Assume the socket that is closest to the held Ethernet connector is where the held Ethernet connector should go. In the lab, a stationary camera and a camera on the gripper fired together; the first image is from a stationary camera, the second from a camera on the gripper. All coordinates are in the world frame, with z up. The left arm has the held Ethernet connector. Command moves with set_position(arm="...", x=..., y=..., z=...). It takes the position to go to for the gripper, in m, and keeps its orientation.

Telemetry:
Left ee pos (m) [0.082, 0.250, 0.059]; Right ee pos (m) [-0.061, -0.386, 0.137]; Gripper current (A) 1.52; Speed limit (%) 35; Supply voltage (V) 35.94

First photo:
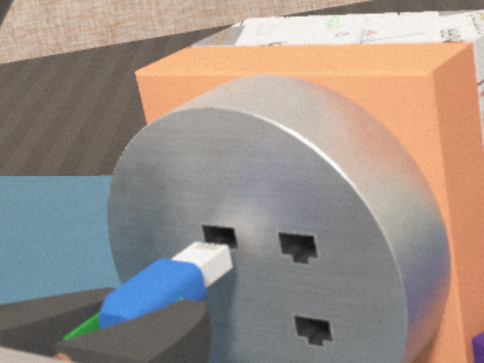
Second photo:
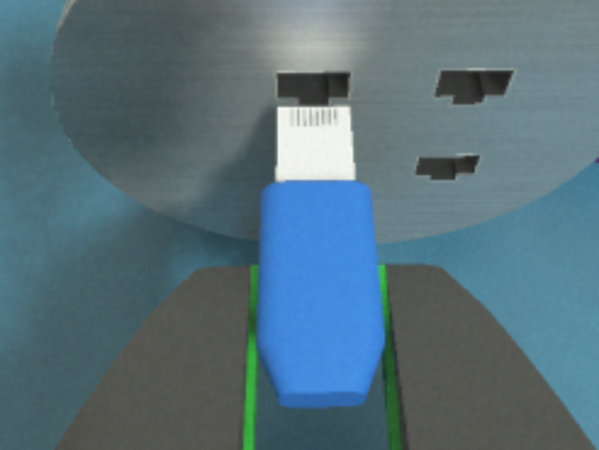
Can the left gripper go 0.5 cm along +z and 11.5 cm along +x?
set_position(arm="left", x=0.197, y=0.250, z=0.064)
